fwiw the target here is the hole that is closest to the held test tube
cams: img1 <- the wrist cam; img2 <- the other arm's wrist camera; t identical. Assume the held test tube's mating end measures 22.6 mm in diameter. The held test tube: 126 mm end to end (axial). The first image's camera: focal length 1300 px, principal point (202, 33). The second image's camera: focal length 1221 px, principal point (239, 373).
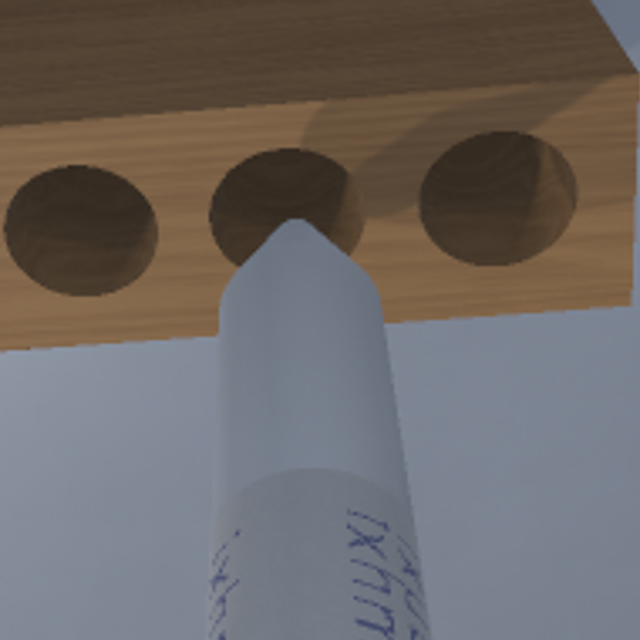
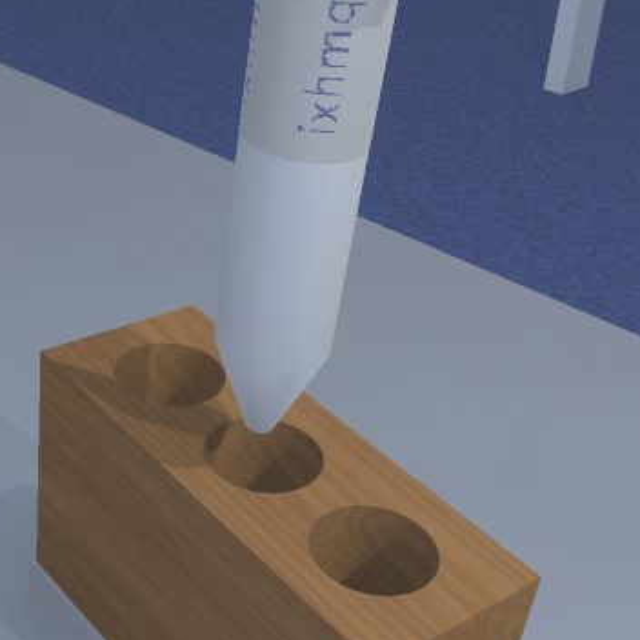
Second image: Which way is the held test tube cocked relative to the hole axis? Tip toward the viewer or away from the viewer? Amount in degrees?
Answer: away, 1°
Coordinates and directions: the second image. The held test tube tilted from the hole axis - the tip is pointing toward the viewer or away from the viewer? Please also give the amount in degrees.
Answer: away, 1°
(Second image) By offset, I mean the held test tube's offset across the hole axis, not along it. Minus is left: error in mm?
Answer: -1.7 mm
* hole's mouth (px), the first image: (287, 216)
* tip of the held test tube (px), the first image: (295, 234)
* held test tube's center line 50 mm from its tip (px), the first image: (308, 466)
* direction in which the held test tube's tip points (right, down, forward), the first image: [0.04, -0.41, 0.91]
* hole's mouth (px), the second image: (263, 454)
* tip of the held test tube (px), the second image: (259, 424)
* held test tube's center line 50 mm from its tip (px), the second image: (294, 201)
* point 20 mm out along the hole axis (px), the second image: (275, 373)
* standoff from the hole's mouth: 7.2 mm
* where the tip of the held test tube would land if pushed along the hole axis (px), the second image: (255, 453)
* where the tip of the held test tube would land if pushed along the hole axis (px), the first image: (293, 209)
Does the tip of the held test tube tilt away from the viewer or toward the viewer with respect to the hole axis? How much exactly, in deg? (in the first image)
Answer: 0°
